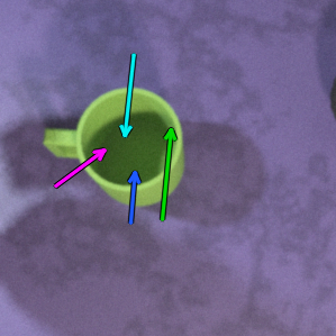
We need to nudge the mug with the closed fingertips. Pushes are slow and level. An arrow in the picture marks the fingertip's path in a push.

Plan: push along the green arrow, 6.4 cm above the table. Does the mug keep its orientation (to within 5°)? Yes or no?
No

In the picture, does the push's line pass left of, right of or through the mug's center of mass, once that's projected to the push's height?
Right of it

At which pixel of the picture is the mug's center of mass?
[127, 151]

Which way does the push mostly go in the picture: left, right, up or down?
up

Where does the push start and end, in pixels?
From [162, 219] to [171, 129]
